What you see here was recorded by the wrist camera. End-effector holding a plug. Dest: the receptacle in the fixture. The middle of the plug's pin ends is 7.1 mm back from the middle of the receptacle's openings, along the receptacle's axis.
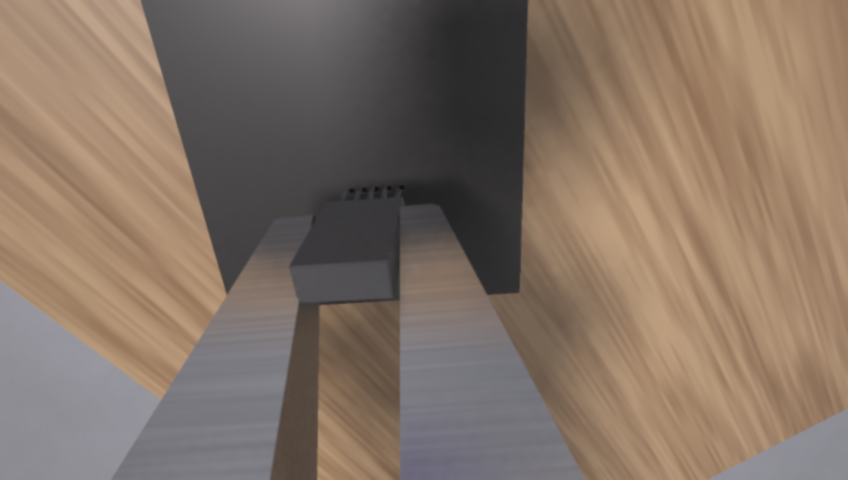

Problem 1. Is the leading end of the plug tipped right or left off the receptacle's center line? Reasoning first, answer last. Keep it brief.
Leading end at [373, 198]
30 mm back along its center line: [341, 283]
If it were straight, that would be at [357, 284]
The difference has a component of 15.4 px left
At about 7.34 px/mm, that's 15.4 / 7.34 = 2.1 mm
Its tail end leans asin(2.1 / 30) = 4° that way, so its leading end points right
=> right
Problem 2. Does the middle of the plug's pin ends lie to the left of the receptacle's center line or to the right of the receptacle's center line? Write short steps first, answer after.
Leading end at [373, 198], receptacle at [377, 195]
Gap along the axis ≈ 7.1 mm
Pushed straight in, it lands at [375, 184]
Its miss has a component of 3.3 px left
Scale that way ≈ 4.97 px/mm
Offset = 3.3 / 4.97 = 0.7 mm
=> left
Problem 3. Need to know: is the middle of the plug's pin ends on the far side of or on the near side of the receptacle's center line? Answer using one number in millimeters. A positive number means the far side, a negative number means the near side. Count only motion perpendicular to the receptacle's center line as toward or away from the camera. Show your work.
Leading end at [373, 198], receptacle at [377, 195]
Gap along the axis ≈ 7.1 mm
Pushed straight in, it lands at [375, 184]
Its miss has a component of 10.2 px to the near side
Scale that way ≈ 4.57 px/mm
Offset = 10.2 / 4.57 = 2.2 mm
=> -2.2
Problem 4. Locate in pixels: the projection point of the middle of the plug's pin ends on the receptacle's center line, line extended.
[374, 209]
